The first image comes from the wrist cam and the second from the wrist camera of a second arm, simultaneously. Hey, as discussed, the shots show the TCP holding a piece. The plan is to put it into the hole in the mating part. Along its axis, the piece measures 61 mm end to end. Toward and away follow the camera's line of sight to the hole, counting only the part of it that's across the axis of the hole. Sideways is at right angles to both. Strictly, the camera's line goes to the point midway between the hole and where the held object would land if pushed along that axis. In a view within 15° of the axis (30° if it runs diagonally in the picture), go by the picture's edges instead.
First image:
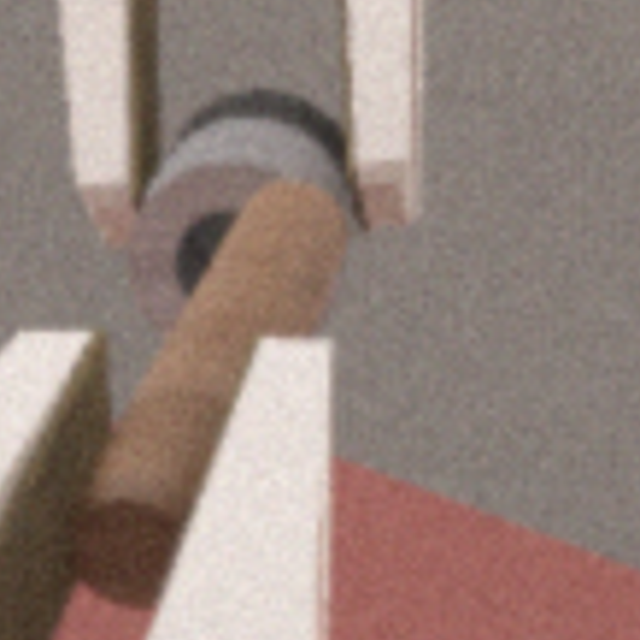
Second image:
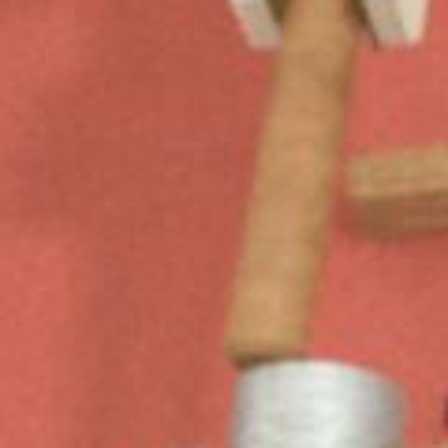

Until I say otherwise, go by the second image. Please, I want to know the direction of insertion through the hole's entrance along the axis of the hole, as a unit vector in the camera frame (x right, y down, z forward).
[-0.04, 0.94, -0.34]
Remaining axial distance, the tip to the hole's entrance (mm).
2 mm
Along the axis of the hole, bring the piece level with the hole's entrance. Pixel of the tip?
(261, 381)
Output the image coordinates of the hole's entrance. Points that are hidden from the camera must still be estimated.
(321, 395)
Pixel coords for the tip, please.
(263, 366)
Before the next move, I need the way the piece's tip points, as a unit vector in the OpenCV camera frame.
[-0.10, 0.93, -0.34]
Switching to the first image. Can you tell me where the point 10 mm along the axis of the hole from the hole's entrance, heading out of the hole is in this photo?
(218, 306)
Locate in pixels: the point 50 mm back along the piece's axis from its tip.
(169, 475)
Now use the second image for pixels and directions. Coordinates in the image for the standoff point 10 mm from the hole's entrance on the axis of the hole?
(328, 314)
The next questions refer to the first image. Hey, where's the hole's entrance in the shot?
(233, 266)
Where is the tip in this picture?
(295, 228)
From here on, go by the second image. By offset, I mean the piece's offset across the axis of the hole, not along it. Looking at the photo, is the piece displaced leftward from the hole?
Yes
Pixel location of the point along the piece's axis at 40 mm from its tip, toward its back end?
(317, 58)
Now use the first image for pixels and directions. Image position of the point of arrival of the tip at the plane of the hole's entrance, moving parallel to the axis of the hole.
(298, 222)
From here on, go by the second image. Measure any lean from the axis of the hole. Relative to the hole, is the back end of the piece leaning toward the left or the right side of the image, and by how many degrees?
Toward the right side, 4 degrees
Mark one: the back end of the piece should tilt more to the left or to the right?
left
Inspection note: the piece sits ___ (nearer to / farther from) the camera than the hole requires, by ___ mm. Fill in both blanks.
Nearer to, 2 mm
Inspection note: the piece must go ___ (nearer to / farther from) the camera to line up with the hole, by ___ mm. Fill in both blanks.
Farther from, 2 mm
